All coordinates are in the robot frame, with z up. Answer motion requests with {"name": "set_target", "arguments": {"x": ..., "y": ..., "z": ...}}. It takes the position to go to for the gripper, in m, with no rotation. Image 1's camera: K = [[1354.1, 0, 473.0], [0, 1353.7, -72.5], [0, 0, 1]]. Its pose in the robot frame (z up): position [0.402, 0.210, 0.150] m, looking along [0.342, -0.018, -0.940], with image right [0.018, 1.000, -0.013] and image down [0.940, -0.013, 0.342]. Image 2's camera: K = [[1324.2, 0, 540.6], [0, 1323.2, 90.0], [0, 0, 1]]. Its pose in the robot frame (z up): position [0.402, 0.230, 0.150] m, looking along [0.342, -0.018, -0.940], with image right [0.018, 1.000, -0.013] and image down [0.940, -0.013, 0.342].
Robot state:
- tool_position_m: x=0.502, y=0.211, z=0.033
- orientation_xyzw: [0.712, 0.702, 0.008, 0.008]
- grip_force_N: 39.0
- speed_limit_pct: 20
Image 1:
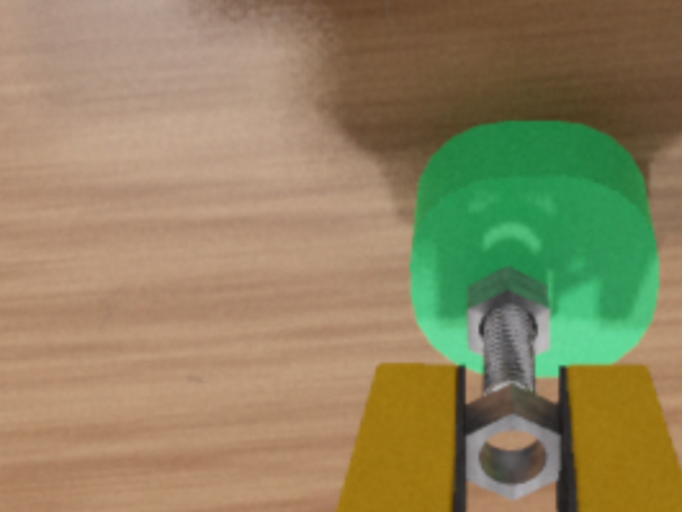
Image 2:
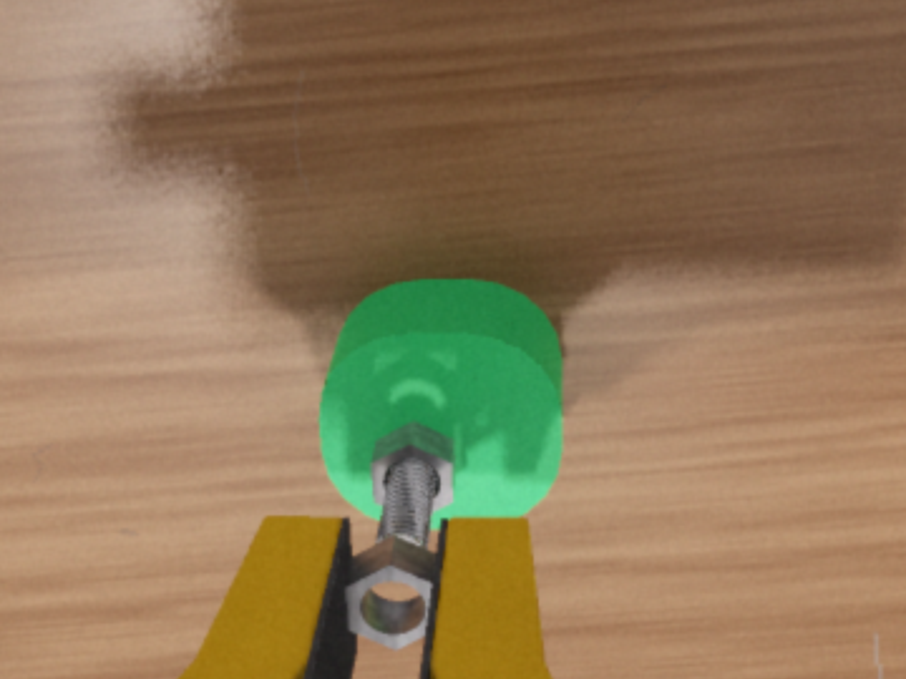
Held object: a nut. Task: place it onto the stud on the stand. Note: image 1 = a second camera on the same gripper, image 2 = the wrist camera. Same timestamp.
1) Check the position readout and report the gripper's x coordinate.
0.502

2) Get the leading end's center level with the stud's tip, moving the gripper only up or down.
{"name": "set_target", "arguments": {"x": 0.502, "y": 0.211, "z": 0.030}}
